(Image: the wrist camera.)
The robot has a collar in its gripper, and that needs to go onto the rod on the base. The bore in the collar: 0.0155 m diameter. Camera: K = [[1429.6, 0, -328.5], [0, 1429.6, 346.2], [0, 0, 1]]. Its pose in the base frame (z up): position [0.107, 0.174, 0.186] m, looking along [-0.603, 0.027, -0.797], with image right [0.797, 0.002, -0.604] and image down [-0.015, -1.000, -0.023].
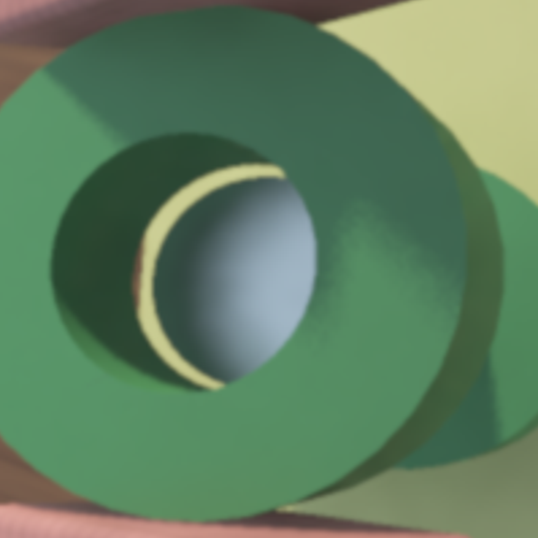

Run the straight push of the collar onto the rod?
Yes. It's lined up and straight, so guide it straight on.
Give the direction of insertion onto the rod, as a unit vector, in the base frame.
[0.00, 0.00, -1.00]
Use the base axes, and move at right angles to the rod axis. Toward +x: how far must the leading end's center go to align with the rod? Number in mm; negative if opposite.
-0.2
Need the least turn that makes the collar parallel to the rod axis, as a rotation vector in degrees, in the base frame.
[0, 0, 0]
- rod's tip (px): (258, 283)
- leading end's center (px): (247, 279)
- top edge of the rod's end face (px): (286, 177)
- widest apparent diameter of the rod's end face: 226 px
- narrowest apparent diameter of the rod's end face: 213 px
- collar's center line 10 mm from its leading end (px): (203, 269)
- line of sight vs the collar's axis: 15°
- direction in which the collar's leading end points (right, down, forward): [0.60, 0.03, 0.80]
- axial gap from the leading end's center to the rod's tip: 3.6 mm
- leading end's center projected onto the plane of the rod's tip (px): (262, 282)
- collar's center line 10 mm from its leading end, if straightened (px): (202, 270)
